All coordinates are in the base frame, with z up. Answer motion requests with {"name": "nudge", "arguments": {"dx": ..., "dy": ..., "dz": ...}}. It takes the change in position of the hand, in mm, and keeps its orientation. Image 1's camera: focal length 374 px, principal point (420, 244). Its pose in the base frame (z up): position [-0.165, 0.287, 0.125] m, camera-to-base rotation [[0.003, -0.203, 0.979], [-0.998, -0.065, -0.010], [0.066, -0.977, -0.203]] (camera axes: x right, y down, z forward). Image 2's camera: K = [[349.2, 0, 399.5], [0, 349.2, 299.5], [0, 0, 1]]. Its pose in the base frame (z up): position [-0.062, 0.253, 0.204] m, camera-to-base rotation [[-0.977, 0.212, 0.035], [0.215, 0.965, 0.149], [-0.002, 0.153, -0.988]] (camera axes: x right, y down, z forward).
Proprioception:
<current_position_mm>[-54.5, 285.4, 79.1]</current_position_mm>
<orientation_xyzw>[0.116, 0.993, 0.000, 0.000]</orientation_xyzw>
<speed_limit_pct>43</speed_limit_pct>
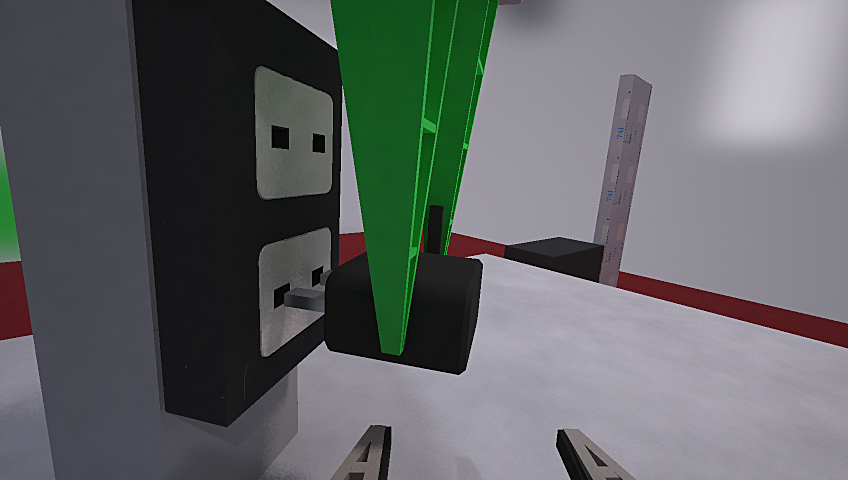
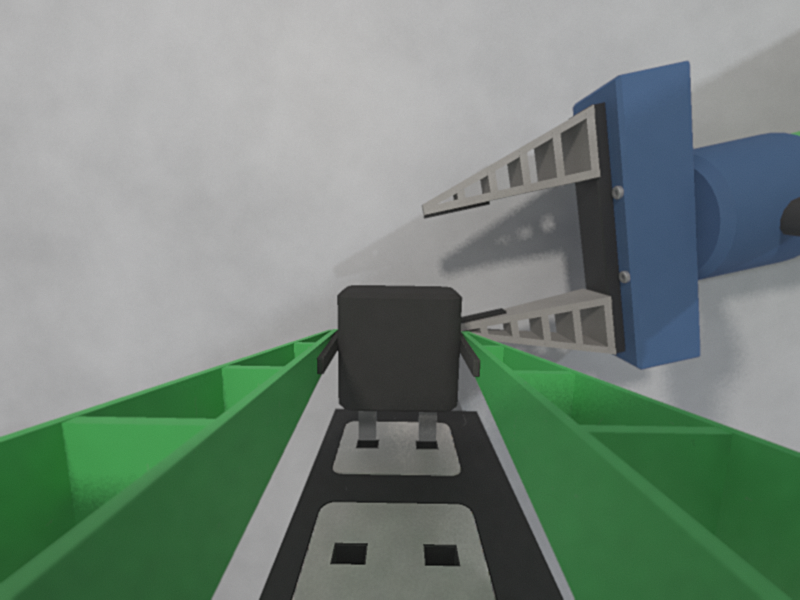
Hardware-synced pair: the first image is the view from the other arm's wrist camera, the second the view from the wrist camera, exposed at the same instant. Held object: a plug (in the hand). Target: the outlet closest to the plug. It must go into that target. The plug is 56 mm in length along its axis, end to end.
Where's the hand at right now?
[-54.5, 285.4, 79.1]
